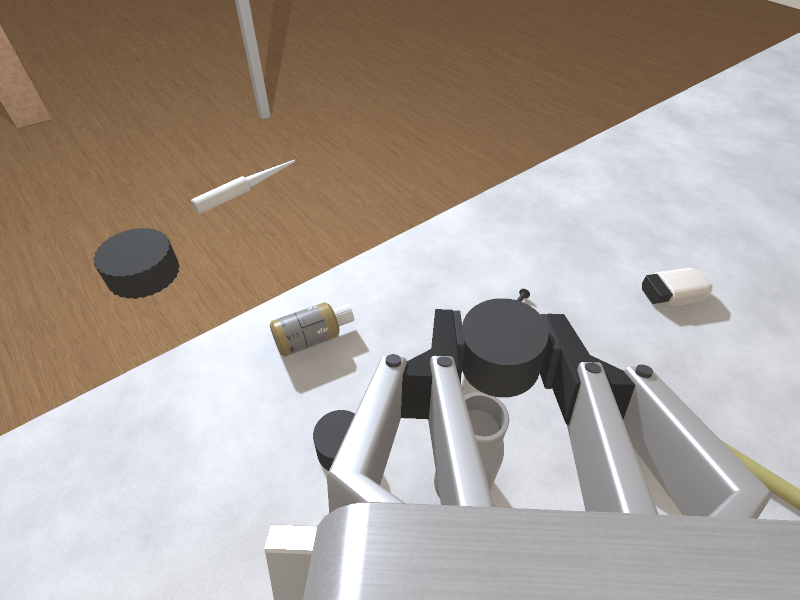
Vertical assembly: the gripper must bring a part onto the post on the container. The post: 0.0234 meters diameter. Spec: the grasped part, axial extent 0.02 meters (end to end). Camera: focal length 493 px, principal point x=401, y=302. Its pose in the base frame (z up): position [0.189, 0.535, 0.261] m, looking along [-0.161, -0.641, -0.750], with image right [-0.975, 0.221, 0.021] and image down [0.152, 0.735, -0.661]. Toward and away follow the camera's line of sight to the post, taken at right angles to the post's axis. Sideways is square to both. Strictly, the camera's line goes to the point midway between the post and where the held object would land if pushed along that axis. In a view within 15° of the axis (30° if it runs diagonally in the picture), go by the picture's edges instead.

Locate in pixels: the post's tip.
x=481, y=415
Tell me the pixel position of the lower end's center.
x=500, y=363
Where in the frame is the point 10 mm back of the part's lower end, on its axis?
x=502, y=347
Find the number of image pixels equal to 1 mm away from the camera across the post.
2.1
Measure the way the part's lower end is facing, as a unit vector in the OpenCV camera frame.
[0.07, 0.66, 0.75]
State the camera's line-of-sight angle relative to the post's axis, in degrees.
30.1
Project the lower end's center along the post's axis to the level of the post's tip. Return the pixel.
x=483, y=420
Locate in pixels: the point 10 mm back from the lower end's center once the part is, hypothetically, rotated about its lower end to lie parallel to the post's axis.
x=505, y=347
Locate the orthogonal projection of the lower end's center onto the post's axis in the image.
x=498, y=358
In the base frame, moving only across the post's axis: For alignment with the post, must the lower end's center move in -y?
Yes
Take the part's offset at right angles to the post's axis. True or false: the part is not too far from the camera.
True
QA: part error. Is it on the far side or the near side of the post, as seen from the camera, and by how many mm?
Near side, 2 mm
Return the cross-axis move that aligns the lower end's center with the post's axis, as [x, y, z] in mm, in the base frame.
[-0.2, -2.2, 0.0]
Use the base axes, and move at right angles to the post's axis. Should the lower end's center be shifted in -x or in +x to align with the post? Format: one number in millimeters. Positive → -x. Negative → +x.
0
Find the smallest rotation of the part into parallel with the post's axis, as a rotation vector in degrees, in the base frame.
[-1, -5, 0]
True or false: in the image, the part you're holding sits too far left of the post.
False
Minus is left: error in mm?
1 mm
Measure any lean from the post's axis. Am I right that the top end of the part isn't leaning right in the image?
Yes
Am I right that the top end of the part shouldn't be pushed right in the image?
No
